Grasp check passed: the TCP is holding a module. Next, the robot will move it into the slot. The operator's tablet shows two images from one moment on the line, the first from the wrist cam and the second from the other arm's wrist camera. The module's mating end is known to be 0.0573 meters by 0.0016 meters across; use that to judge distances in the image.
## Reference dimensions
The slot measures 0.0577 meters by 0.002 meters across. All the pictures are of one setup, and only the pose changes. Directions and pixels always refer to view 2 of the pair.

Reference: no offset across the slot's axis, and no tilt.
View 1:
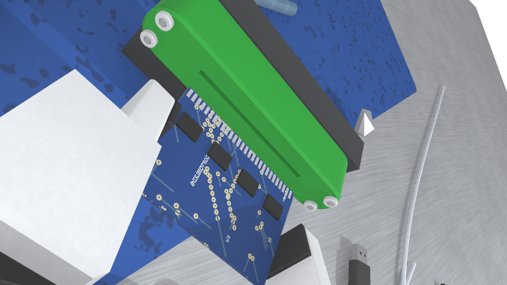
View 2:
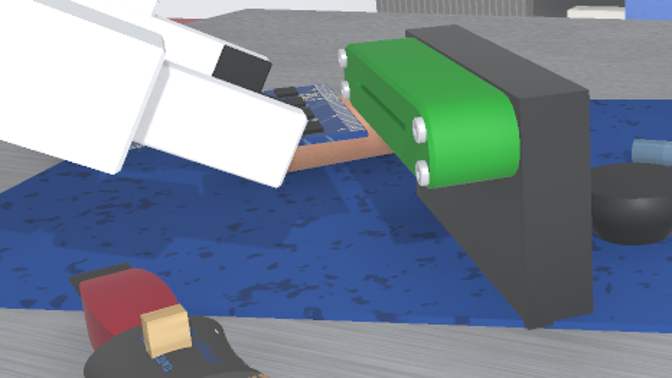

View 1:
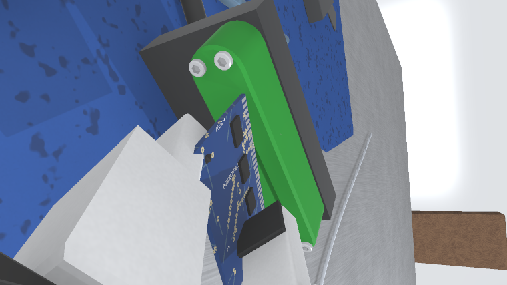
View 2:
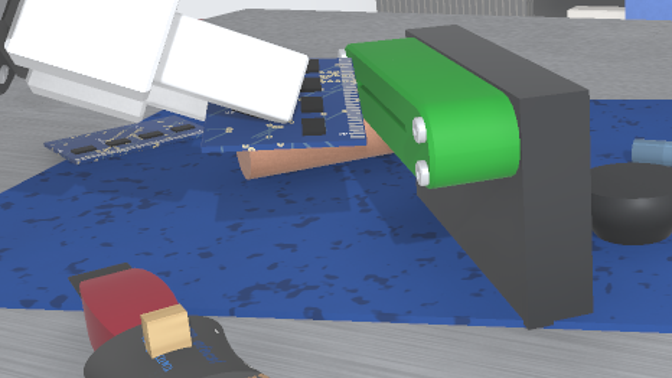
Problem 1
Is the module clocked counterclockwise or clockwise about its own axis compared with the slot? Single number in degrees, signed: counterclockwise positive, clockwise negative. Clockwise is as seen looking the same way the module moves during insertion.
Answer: -11
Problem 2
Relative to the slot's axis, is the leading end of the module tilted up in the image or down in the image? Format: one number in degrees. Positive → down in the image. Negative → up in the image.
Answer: 5
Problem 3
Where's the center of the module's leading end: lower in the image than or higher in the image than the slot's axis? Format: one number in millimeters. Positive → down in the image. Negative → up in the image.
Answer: -2.3
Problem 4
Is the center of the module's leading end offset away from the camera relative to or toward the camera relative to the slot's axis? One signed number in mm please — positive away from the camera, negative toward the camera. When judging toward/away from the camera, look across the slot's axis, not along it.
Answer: 7.0
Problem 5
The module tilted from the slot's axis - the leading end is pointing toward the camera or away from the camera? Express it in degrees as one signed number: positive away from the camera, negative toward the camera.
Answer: -7
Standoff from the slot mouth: 4.2 mm

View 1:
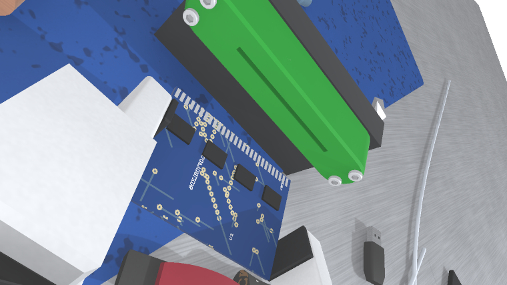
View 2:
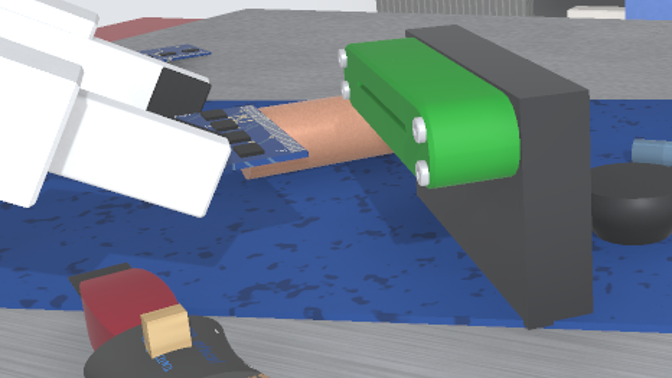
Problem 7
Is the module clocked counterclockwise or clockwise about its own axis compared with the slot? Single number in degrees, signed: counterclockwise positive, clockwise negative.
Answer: 0
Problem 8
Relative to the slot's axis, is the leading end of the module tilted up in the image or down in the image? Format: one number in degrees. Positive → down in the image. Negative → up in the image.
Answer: -2
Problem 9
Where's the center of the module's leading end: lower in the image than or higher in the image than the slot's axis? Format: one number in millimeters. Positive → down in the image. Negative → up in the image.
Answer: 3.3
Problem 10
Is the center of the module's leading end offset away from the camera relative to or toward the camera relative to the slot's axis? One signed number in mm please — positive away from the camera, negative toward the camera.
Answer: 9.7
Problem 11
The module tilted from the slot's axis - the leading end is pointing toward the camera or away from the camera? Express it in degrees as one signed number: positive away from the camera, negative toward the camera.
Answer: 7
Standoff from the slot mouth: 26.6 mm

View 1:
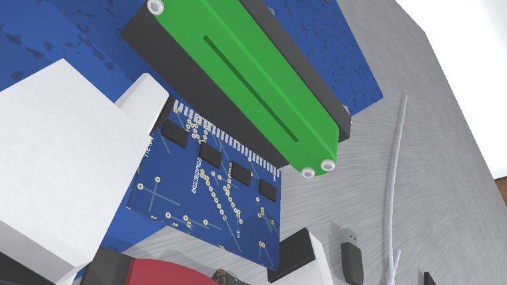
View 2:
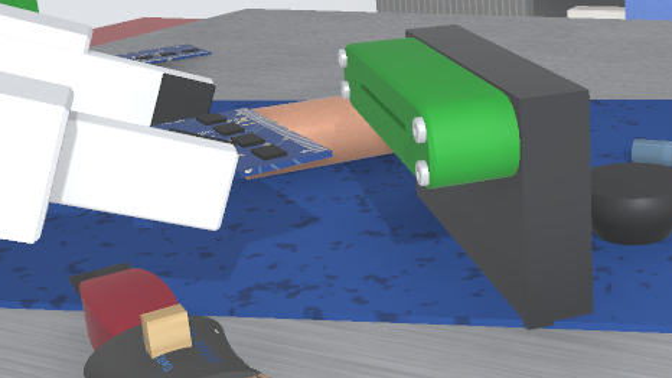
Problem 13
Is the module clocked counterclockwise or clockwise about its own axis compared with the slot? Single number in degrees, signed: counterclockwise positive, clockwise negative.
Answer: 0
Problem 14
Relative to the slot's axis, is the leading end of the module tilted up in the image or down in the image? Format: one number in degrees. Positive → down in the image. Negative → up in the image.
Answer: -4
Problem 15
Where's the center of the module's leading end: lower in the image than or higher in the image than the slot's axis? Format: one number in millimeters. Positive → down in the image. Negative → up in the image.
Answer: 3.9
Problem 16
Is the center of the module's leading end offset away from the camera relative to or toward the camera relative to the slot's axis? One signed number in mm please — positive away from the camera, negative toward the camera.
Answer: 1.5
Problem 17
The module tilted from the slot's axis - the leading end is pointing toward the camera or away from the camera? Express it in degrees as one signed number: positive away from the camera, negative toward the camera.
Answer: 14
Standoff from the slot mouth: 25.4 mm

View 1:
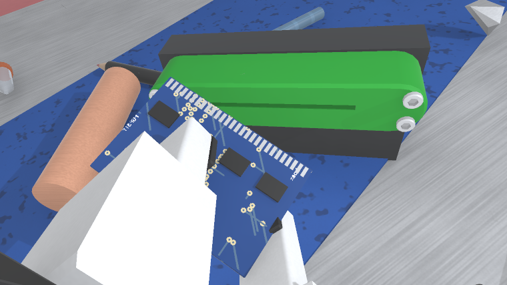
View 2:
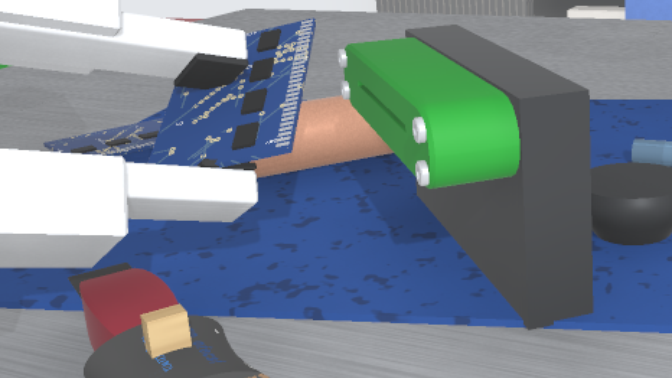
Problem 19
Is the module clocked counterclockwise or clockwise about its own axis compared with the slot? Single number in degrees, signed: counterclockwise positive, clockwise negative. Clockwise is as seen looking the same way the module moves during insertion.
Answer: -23
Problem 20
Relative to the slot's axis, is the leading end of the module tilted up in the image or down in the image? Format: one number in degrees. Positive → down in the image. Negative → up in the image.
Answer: -6
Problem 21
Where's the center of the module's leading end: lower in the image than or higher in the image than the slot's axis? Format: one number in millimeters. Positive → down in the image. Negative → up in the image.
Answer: -8.8
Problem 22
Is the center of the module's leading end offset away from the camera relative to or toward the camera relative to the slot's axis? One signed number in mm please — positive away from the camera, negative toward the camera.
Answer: 6.5
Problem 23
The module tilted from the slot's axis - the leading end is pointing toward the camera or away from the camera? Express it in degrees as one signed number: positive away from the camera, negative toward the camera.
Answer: -25
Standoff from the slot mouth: 18.4 mm
